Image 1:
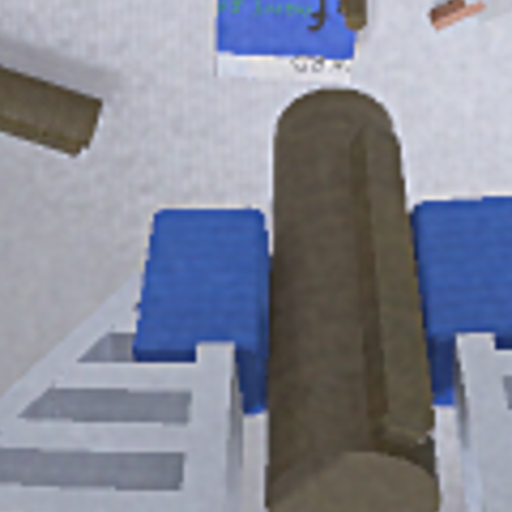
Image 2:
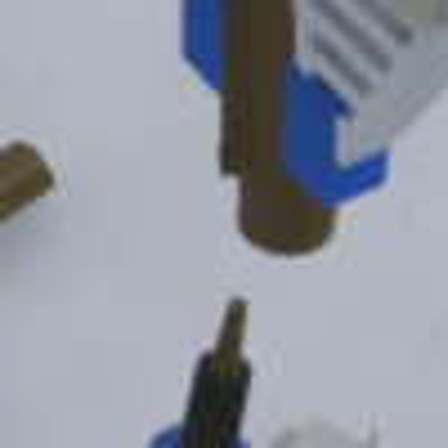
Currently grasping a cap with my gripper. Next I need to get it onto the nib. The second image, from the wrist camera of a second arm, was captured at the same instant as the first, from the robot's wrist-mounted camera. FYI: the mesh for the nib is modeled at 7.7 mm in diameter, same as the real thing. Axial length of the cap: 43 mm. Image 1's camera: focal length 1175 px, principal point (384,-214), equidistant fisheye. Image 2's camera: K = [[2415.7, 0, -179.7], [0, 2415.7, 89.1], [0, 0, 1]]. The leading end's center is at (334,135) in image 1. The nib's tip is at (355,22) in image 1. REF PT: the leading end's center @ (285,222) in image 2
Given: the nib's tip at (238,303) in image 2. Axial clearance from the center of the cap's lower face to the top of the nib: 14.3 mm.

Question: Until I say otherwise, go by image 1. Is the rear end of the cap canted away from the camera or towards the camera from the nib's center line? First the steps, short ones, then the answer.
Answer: If it were straight, the cap would be seen about 44° from end-on
It's seen about 36° from end-on
Its rear end leans 44 - 36 = 8° towards the camera, so its leading end points away from the camera
=> Towards

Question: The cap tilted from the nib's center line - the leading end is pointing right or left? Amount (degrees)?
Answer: 0°

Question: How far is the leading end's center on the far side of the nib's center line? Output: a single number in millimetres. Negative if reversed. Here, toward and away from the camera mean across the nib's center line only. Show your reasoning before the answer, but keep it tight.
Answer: Image 1: leading end at (334,135), nib at (355,22)
Image 2: leading end at (285,222), nib at (238,303)
Let g be the gap along the axis, d the offset away from image 1's camera, and s the offset to the right in image 1
s ≈ -2.7 mm
In image 1 it looks 10.5 mm out along the axis: 0.63 g + 0.78 d + 0.01 s = 10.5
In image 2 it looks 3.4 mm across the axis (right is positive): 0.73 d - 0.68 s = 3.4
Solving: g = 14.1 mm, d = 2.1 mm
=> 2.1

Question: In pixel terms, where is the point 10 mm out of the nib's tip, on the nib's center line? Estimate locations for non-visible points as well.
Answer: (360,87)

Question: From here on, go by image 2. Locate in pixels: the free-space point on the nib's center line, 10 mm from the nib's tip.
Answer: (251,240)

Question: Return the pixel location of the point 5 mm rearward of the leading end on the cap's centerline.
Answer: (287,192)

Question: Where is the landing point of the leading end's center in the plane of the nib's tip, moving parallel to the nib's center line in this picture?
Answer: (265,312)

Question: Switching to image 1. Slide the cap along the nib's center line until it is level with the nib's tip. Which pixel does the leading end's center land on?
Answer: (330,39)

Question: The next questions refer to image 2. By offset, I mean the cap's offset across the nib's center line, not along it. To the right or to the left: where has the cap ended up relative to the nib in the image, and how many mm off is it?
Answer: To the right, 3.4 mm

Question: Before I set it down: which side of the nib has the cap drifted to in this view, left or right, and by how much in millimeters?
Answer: Right, 3.4 millimeters
